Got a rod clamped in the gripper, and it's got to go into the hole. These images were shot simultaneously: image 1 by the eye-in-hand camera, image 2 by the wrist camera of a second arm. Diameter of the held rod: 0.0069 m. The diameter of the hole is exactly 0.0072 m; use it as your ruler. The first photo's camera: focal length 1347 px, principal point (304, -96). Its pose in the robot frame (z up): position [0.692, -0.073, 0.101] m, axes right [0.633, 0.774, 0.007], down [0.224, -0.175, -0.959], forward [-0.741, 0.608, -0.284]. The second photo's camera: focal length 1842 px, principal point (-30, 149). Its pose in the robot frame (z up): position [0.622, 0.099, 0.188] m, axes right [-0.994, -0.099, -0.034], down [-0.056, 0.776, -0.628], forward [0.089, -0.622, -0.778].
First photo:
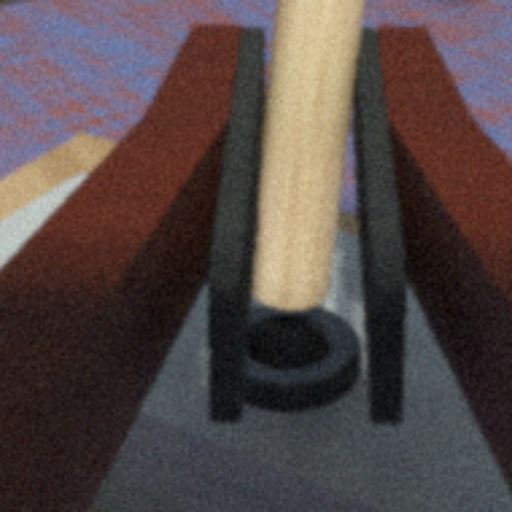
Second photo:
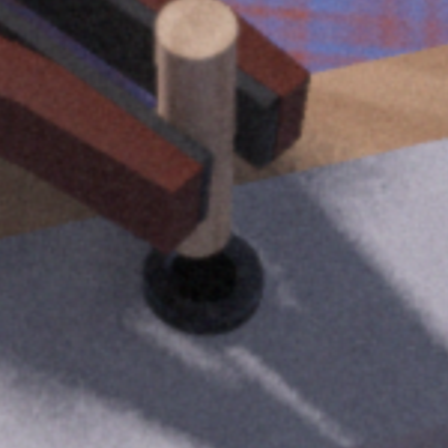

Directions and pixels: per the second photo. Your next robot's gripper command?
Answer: Tilt the rod's tail end 3° right and 5° farther from the camera, pivoting on its leading end. Move the rod 1.2 mm right and 0.9 mm closer to the camera. Then push it straight in.
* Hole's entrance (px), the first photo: (287, 340)
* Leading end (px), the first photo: (287, 286)
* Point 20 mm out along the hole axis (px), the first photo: (288, 127)
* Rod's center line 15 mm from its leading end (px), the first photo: (306, 121)
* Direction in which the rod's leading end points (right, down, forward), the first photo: [-0.10, 0.95, 0.28]
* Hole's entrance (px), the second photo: (203, 271)
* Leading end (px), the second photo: (196, 227)
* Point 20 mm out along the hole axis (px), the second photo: (217, 149)
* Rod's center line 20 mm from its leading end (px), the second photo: (196, 111)
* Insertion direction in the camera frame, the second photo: [0.03, 0.63, 0.78]
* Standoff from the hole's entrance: 6.3 mm
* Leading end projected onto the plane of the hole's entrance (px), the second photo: (192, 263)
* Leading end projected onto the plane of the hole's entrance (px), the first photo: (287, 351)
